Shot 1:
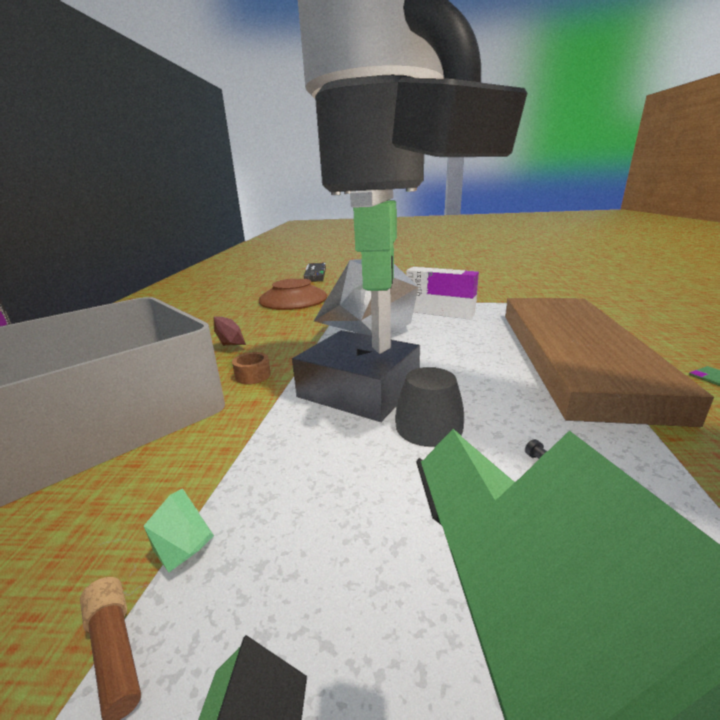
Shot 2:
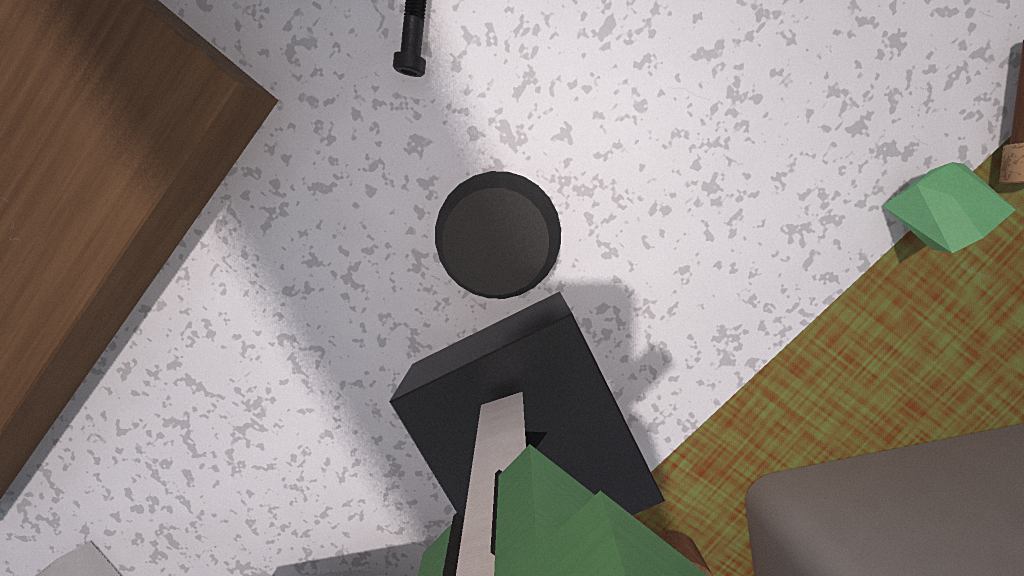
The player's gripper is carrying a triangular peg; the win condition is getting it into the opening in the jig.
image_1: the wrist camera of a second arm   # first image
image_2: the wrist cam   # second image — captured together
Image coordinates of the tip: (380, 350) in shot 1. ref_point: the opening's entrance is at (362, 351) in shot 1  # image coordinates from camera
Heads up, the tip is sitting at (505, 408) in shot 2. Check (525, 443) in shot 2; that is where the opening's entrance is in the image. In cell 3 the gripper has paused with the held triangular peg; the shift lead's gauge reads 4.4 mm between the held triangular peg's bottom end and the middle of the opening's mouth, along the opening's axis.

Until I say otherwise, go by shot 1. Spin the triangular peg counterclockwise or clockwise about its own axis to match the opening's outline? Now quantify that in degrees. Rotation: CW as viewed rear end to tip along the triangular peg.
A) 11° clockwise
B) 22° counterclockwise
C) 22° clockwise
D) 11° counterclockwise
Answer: C
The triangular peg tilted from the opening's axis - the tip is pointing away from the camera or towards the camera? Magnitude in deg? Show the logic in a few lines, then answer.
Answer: If it were straight, the triangular peg would be seen about 66° from end-on
It's seen about 66° from end-on
Its rear end leans 66 - 66 = 0°
=> 0°
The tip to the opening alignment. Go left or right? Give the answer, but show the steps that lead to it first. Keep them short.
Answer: Tip at (380, 350), opening at (362, 351)
Gap along the axis ≈ 4.4 mm
Pushed straight in, it lands at (380, 356)
Its miss has a component of 18.2 px right
Scale that way ≈ 1.55 px/mm
Offset = 18.2 / 1.55 = 11.7 mm
=> Left
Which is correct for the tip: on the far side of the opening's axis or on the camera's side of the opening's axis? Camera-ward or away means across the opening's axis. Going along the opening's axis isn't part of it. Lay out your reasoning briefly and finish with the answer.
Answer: Shot 1: tip at (380, 350), opening at (362, 351)
Shot 2: tip at (505, 408), opening at (525, 443)
Let g be the gap along the axis, d the offset away from shot 1's camera, and s the offset to the right in shot 1
s ≈ 11.8 mm
In shot 1 it looks 0.7 mm out along the axis: 0.92 g + 0.4 d - 0.01 s = 0.7
In shot 2 it looks -4.7 mm across the axis (right is positive): -0.6 d - 0.8 s = -4.7
Solving: g = 4.3 mm, d = -7.9 mm
=> Camera's side
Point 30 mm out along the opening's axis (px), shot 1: (360, 307)
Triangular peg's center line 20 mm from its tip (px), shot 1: (380, 320)
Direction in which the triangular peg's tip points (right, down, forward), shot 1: [0.04, 0.91, 0.42]
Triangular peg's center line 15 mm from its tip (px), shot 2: (505, 439)
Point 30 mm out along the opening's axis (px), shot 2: (530, 521)
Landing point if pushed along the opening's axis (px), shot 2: (506, 401)
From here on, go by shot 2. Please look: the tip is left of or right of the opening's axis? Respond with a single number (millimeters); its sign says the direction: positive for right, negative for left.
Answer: -5.2
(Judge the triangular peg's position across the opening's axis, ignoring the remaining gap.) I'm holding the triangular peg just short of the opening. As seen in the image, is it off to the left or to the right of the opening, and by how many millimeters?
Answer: To the left, 5.2 mm
